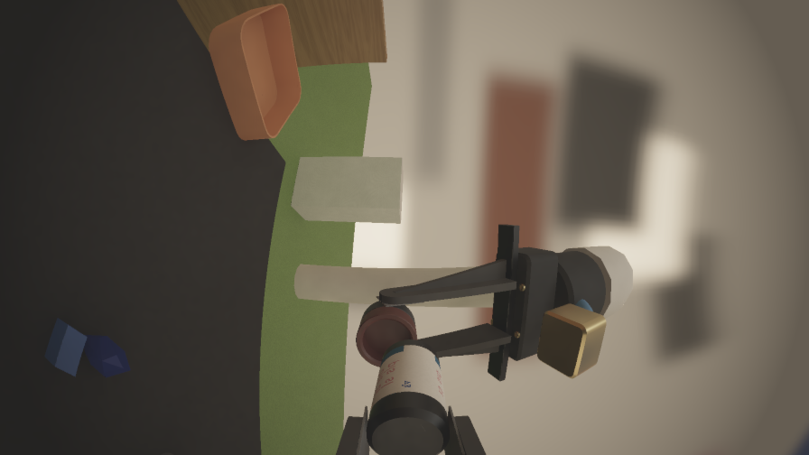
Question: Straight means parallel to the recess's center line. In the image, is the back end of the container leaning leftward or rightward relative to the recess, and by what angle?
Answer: Leftward, 3°
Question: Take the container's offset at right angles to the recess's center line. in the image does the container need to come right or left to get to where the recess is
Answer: left
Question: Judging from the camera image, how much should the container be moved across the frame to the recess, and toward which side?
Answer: 11 mm toward the left
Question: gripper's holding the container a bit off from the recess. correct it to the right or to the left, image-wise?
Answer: to the left
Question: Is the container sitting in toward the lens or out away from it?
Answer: in
